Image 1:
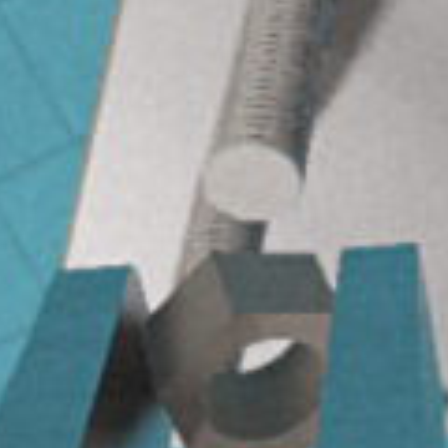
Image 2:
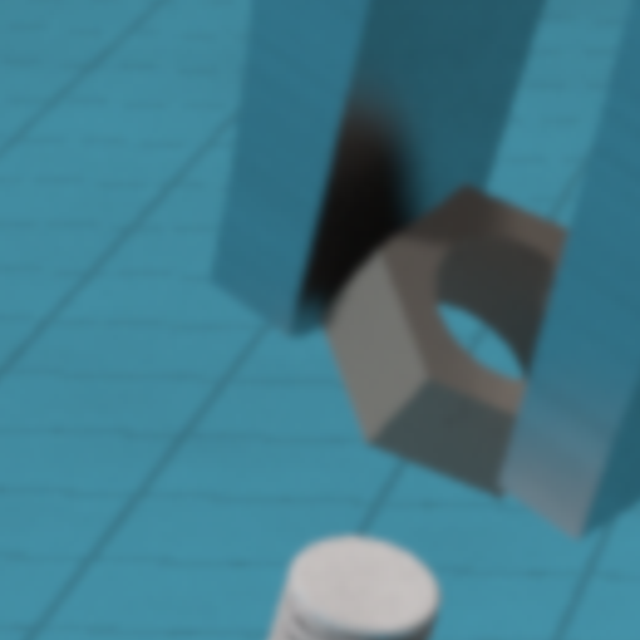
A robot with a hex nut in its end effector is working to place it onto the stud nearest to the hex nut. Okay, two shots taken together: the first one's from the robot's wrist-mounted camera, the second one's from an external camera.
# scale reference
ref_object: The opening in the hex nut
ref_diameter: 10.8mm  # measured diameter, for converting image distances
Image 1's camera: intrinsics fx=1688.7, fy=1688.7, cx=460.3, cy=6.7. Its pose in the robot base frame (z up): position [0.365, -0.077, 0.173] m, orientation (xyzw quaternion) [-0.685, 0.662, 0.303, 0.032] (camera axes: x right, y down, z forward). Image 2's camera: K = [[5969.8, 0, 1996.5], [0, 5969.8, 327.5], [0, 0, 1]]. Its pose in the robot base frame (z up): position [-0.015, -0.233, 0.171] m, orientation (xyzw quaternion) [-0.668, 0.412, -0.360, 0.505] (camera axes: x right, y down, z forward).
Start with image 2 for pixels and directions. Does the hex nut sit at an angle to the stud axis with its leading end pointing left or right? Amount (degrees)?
17 degrees left
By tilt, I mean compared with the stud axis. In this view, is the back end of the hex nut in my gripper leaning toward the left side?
No
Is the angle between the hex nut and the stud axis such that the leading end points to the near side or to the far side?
Far side
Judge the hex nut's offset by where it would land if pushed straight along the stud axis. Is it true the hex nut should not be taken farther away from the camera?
No
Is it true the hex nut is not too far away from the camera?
Yes
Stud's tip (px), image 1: (252, 183)
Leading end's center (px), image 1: (242, 323)
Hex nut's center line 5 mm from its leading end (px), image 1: (256, 362)
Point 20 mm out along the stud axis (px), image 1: (224, 328)
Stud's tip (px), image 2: (367, 583)
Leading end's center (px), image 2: (449, 375)
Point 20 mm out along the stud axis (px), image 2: (440, 350)
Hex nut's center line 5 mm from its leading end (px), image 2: (487, 336)
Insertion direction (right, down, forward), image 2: [-0.38, 0.77, 0.52]
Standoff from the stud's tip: 19.1 mm
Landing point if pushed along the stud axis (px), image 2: (379, 597)
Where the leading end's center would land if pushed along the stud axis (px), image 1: (267, 186)
